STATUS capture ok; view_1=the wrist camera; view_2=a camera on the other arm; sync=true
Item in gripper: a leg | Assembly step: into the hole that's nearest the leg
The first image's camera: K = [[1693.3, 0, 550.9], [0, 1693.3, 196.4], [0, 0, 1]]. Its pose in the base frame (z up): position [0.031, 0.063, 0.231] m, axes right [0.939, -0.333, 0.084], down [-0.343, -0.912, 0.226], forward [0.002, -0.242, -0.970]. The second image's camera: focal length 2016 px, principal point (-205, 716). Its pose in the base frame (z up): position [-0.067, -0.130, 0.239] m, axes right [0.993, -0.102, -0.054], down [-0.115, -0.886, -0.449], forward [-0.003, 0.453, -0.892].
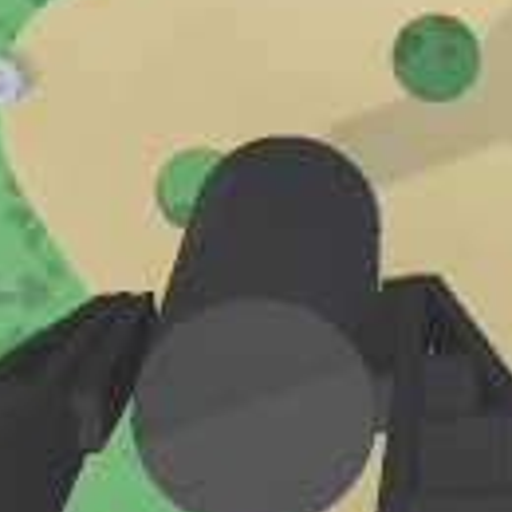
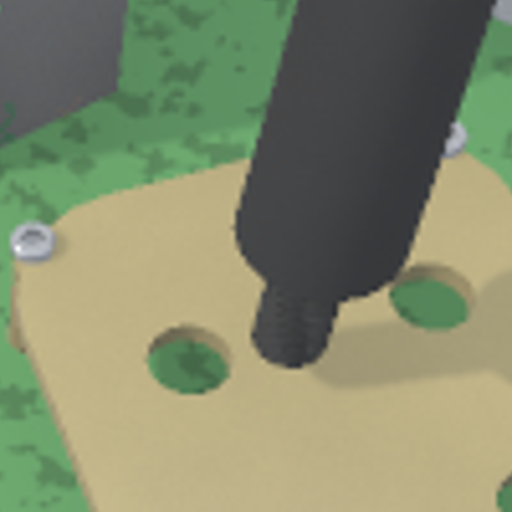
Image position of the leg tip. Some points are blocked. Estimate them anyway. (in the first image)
(292, 191)
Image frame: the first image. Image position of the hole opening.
(201, 191)
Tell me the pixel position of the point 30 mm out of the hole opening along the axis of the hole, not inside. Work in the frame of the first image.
(168, 252)
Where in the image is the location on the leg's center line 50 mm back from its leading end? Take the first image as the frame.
(275, 298)
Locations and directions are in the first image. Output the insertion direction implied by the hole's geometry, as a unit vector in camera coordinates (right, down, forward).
[-0.08, -0.23, 0.97]
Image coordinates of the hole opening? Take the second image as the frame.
(189, 359)
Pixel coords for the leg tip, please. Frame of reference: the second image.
(288, 339)
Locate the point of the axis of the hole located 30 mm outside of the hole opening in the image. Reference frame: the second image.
(220, 206)
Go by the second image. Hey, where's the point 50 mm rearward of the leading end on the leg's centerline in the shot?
(381, 45)
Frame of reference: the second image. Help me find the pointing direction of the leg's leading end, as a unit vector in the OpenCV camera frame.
[0.02, 0.46, 0.89]
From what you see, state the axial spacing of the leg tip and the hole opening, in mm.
6 mm
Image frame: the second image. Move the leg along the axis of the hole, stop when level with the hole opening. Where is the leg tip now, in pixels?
(281, 367)
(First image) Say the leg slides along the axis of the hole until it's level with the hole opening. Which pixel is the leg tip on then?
(295, 180)
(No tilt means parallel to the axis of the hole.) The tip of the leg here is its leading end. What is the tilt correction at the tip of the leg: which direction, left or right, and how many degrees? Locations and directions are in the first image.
Right, 2°
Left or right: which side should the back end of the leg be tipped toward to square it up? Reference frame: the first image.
Left
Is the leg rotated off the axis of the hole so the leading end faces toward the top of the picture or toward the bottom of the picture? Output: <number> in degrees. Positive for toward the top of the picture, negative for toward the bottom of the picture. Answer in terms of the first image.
-1
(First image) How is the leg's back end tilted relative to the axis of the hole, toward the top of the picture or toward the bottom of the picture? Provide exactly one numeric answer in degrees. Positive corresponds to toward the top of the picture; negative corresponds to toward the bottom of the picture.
+1
